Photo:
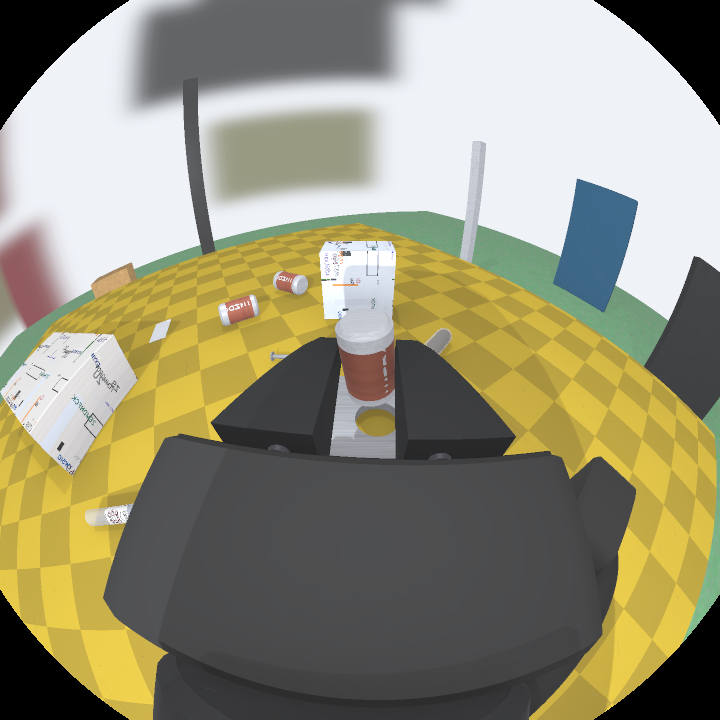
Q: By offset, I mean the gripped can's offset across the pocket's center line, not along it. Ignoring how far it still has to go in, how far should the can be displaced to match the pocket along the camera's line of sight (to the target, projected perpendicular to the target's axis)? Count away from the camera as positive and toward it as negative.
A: +4.2 mm

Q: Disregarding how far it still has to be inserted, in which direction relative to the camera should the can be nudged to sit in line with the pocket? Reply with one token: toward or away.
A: away

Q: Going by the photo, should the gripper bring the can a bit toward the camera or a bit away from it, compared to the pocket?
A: A bit away from the camera, 4.2 mm.

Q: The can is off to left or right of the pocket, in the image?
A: Left

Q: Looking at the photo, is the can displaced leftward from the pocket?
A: Yes

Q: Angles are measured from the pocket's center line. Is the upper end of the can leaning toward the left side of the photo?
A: Yes

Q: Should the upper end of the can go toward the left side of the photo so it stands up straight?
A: No

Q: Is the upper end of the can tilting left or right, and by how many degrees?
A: Left, 6 degrees
